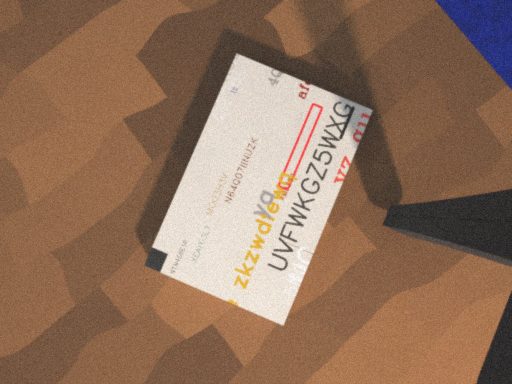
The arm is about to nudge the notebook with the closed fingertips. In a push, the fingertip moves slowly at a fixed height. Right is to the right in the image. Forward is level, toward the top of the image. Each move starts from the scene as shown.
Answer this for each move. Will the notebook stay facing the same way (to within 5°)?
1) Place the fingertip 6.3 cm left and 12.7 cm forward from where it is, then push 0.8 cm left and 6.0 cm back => Yes
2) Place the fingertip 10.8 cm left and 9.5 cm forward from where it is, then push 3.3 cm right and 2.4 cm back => No
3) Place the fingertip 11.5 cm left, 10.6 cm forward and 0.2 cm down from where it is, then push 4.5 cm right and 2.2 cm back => No
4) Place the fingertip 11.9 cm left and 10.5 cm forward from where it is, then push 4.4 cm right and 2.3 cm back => No
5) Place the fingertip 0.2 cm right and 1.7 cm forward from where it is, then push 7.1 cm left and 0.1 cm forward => Yes
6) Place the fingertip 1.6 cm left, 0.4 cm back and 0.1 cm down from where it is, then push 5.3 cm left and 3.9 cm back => No
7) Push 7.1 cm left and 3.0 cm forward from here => No
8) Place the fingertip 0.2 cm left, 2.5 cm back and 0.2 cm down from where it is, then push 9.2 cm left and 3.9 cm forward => No
